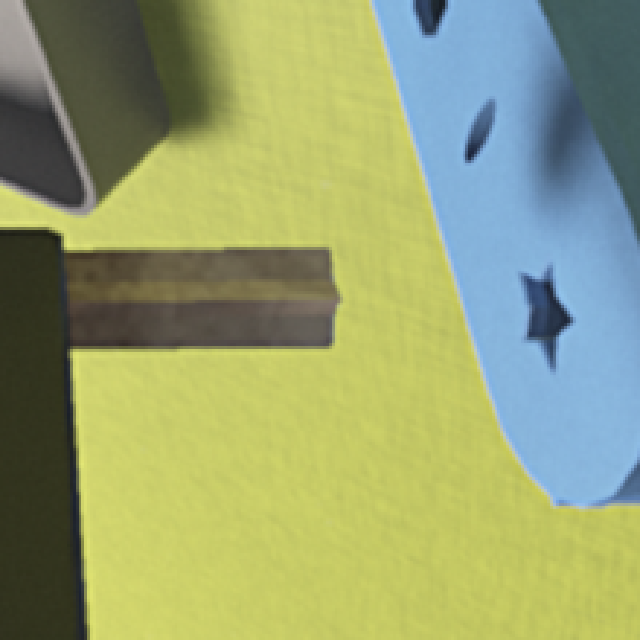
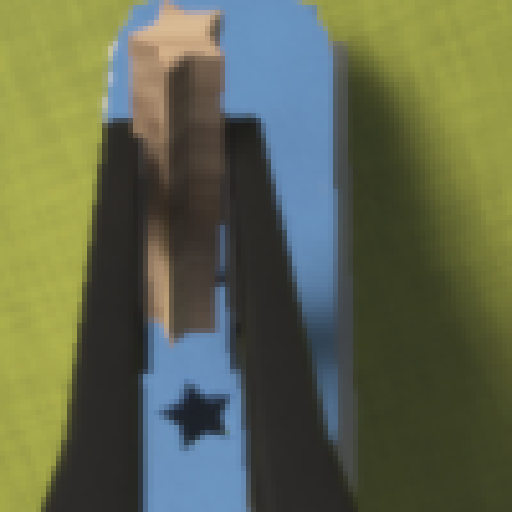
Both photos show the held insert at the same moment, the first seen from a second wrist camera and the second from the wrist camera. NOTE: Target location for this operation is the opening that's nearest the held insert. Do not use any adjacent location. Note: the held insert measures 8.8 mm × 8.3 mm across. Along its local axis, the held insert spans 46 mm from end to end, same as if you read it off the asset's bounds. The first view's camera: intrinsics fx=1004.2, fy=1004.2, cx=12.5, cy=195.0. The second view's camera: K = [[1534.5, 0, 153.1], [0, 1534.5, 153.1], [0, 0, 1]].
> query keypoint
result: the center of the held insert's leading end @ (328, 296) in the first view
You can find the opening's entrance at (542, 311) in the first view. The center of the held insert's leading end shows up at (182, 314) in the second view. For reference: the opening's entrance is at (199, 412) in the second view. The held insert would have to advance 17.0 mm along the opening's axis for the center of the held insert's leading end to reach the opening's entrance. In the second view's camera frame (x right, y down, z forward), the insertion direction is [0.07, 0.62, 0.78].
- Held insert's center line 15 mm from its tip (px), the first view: (158, 298)
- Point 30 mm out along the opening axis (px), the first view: (185, 325)
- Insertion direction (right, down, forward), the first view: [1.00, -0.04, -0.05]
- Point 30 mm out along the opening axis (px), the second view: (187, 272)
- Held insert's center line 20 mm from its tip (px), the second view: (181, 208)
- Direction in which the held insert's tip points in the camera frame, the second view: [0.02, 0.62, 0.79]
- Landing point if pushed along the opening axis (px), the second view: (189, 390)
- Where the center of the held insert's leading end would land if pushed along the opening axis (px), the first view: (526, 289)
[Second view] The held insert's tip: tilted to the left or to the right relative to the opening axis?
Left
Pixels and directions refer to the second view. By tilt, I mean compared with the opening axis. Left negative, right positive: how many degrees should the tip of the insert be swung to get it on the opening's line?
3°
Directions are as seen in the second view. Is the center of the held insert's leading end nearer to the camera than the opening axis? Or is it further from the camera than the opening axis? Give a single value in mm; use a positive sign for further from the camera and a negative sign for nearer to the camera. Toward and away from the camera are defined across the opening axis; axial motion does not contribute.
3.1
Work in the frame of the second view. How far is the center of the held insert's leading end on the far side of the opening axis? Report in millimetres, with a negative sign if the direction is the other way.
3.1
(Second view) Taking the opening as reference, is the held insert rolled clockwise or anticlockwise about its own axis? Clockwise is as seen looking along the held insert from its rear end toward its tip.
Anticlockwise
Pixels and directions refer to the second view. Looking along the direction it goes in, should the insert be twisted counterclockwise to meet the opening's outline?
No.
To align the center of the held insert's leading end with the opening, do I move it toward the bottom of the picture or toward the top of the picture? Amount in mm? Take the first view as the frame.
2.0 mm down
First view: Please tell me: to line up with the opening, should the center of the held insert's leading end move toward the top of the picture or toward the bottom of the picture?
Down
